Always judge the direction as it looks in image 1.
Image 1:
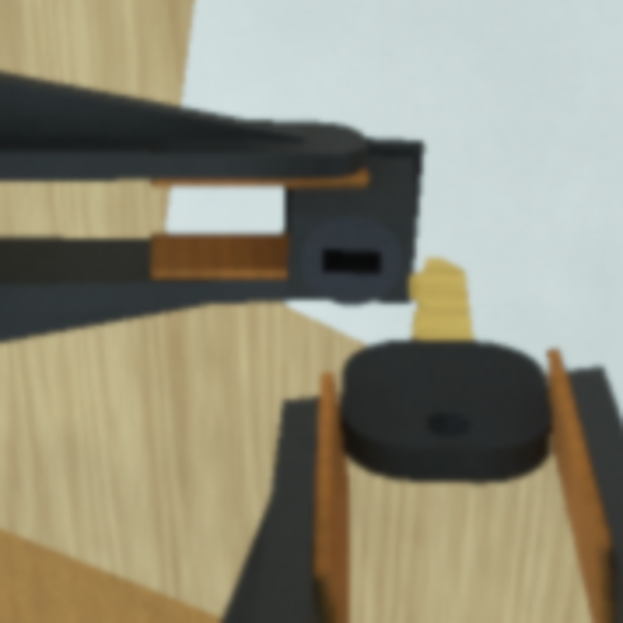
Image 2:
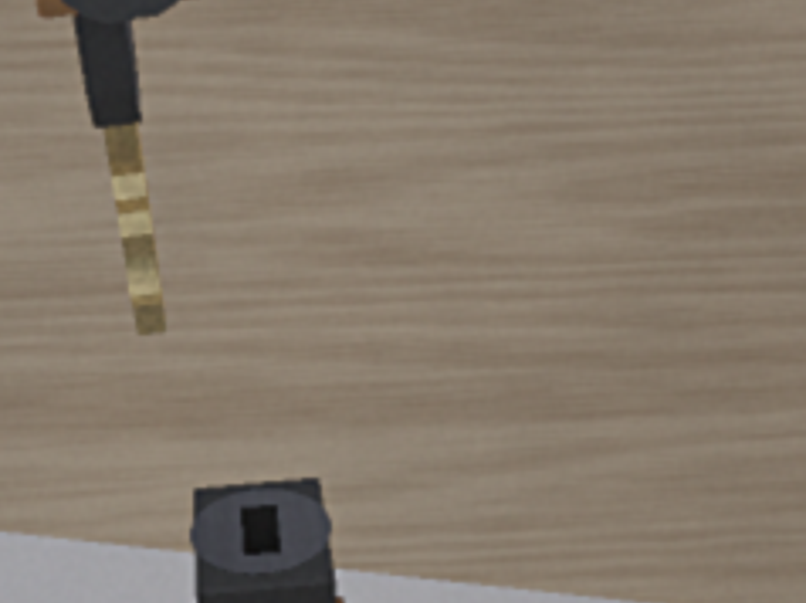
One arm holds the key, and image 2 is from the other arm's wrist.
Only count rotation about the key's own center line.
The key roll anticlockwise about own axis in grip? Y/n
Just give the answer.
no
